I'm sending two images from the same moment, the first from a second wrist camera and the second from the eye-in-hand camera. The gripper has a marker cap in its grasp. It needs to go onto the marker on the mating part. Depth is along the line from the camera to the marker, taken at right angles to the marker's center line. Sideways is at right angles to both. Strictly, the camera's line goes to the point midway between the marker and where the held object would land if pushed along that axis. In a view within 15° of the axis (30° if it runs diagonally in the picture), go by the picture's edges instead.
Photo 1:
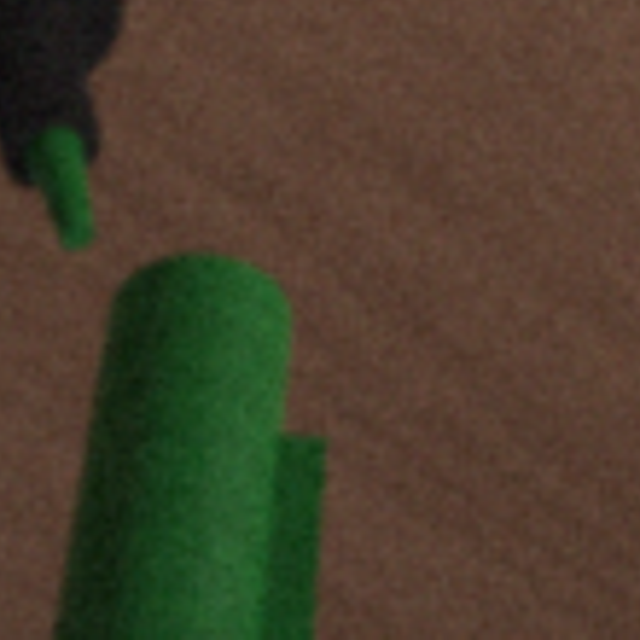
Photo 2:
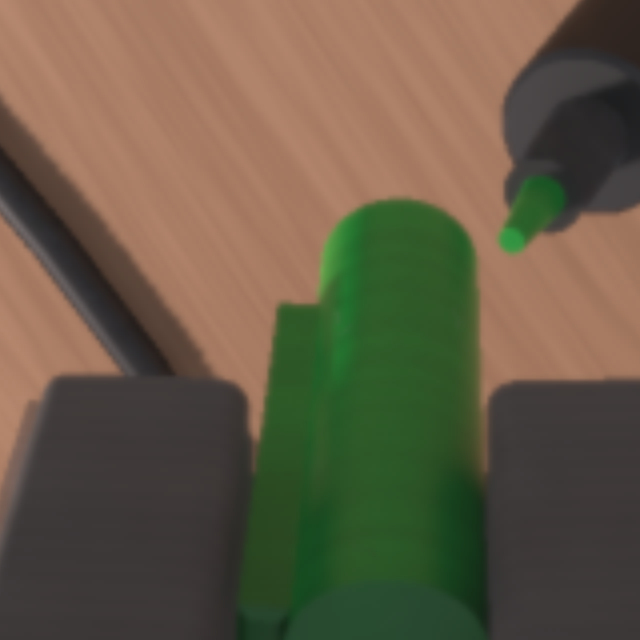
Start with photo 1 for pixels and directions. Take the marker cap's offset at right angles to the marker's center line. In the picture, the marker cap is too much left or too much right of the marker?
Too much right
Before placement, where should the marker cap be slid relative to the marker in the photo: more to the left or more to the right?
It should be slid more to the left.
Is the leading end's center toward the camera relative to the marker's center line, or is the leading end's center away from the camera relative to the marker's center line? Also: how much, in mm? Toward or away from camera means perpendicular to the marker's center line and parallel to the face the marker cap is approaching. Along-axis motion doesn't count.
away, 1.6 mm
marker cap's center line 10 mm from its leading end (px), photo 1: [178, 482]
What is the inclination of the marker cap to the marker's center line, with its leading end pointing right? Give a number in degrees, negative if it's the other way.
+20
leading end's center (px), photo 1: [200, 316]
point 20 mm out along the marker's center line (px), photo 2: [396, 397]
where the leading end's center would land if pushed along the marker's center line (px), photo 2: [437, 217]
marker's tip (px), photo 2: [511, 241]
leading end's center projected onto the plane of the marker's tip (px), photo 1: [170, 224]
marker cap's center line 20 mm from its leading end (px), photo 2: [393, 443]
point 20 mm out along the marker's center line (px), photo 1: [166, 550]
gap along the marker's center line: 6.6 mm
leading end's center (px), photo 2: [399, 263]
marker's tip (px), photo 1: [77, 238]
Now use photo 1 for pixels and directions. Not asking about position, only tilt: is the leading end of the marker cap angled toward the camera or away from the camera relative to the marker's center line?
away
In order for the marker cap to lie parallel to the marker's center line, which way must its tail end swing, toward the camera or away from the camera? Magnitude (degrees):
away, 4 degrees
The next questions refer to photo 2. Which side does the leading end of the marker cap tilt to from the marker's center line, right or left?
left
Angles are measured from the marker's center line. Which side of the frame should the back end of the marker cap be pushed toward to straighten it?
Left
